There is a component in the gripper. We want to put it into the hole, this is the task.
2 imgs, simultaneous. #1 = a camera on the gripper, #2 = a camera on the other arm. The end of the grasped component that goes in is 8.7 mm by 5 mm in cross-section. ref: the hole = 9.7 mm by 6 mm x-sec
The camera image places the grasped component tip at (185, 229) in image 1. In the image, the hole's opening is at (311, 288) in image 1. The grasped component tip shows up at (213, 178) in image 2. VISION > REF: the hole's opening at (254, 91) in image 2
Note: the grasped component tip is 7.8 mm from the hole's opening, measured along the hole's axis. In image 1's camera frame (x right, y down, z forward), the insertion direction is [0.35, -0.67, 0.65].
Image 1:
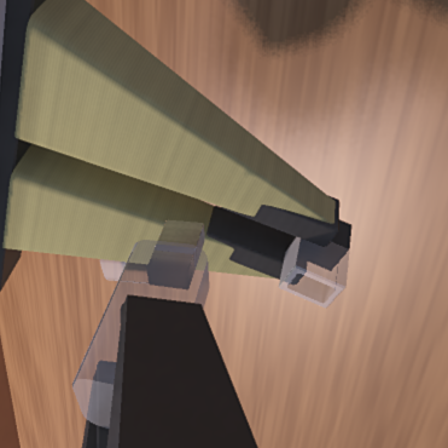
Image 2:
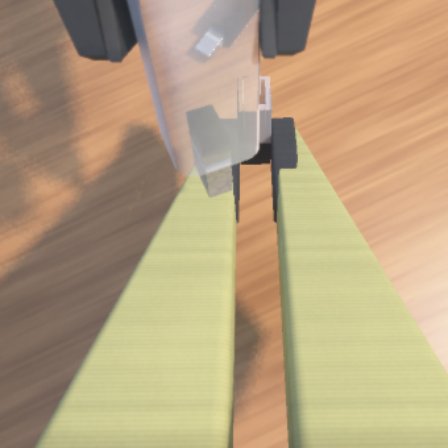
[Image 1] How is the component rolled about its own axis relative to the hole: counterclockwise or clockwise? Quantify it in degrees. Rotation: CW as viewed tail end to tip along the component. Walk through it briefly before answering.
Across its tip, its midline runs from (168, 227) to (203, 231)
Matched to the hole, that would run from (168, 222) to (202, 236)
So it's rolled about 23° counterclockwise
So: 23° counterclockwise
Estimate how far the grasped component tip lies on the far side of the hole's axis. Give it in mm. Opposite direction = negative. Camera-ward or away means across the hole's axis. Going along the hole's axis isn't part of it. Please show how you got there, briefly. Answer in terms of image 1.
Image 1: tip at (185, 229), hole at (311, 288)
Image 2: tip at (213, 178), hole at (254, 91)
Let g be the gap along the axis, d the offset away from image 1's camera, and s the offset to the right in image 1
s ≈ -30.8 mm
In image 1 it looks -8.9 mm out along the axis: 0.71 g + 0.7 d + 0.11 s = -8.9
In image 2 it looks -8.4 mm across the axis (right is positive): 0.97 d - 0.23 s = -8.4
Solving: g = 8.0 mm, d = -16.0 mm
So: -16.0
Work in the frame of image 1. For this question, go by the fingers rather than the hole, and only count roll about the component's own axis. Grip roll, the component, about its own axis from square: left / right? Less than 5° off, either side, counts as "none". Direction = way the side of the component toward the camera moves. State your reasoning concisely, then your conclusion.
Across its tip, its midline runs from (168, 227) to (203, 231)
Square in the fingers, that would run from (168, 222) to (202, 236)
So it's rolled about 23° left
So: left
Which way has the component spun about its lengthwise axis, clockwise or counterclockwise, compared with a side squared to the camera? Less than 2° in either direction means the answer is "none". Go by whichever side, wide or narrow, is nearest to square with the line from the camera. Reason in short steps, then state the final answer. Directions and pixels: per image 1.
Across its tip, its midline runs from (168, 227) to (203, 231)
Square to the camera, that would run from (168, 223) to (203, 235)
So it's rolled about 19° counterclockwise
So: counterclockwise
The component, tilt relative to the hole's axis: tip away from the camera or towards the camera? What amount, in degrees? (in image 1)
1° towards
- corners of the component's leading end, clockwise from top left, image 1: (167, 219), (203, 223), (204, 239), (169, 235)
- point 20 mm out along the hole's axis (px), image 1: (300, 352)
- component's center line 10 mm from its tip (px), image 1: (174, 259)
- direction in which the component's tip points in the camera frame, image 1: [0.33, -0.69, 0.64]
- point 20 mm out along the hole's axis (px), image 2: (252, 26)
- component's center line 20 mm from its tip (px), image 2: (204, 106)
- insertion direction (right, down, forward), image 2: [0.02, 0.62, 0.78]
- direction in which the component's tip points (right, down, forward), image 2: [0.01, 0.64, 0.76]
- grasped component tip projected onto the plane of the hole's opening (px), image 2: (217, 199)
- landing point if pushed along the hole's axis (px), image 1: (194, 208)
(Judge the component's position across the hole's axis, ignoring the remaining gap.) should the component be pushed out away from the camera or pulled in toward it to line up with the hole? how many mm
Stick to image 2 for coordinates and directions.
pushed out away from the camera, 33.0 mm
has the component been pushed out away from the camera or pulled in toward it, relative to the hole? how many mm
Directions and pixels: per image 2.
pulled in toward the camera, 33.0 mm
